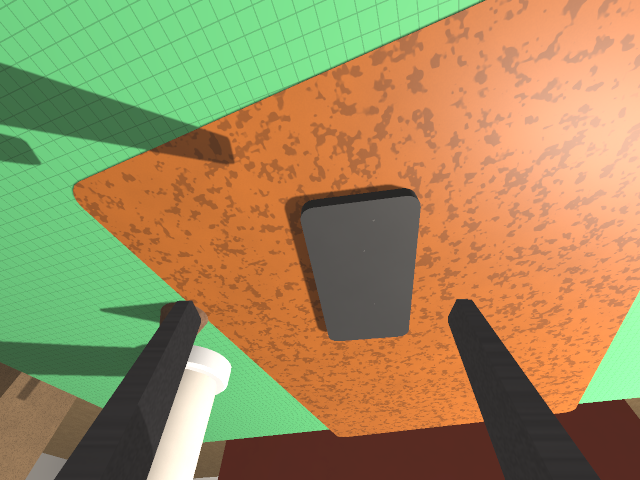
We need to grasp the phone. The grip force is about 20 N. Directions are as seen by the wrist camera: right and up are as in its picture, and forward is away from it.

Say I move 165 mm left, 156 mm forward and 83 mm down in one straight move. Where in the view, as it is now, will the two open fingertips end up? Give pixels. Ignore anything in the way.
(96, 355) and (200, 355)

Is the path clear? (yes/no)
yes

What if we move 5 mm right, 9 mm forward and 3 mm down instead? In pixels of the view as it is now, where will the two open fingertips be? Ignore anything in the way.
(217, 310) and (453, 309)

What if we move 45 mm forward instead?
(232, 289) and (412, 288)

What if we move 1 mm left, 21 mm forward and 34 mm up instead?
(213, 224) and (427, 223)

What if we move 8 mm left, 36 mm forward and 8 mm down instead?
(212, 306) and (403, 305)

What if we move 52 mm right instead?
(330, 309) and (586, 308)

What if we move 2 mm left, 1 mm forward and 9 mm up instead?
(192, 286) and (444, 285)

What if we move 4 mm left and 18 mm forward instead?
(206, 299) and (424, 298)

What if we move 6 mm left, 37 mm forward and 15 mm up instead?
(216, 262) and (407, 261)
